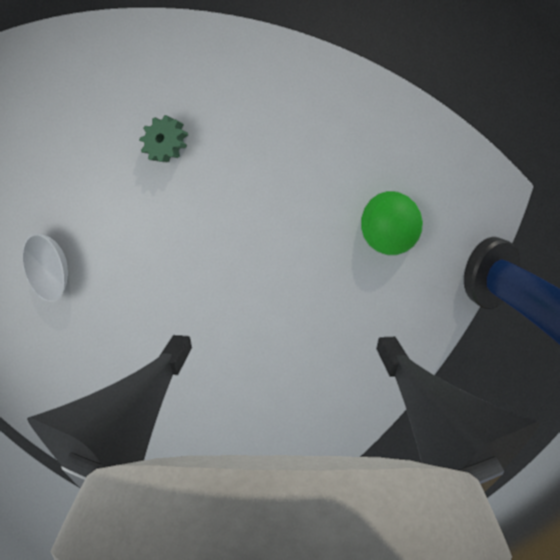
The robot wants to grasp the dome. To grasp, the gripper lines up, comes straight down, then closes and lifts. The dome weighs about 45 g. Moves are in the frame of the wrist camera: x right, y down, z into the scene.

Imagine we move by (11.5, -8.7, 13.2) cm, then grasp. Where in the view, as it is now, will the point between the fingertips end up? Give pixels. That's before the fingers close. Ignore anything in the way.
(398, 219)

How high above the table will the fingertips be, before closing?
0.9 cm

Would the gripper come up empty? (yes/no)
no

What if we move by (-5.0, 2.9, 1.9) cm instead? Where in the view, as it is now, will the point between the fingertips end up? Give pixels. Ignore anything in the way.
(188, 386)

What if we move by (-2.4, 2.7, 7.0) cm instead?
(247, 358)

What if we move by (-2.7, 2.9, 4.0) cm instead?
(236, 376)

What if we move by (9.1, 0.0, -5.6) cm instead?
(554, 360)

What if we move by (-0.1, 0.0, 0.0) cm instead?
(281, 345)

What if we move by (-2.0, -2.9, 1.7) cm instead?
(241, 276)

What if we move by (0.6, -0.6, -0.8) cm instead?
(301, 335)

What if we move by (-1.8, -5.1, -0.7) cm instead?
(238, 220)
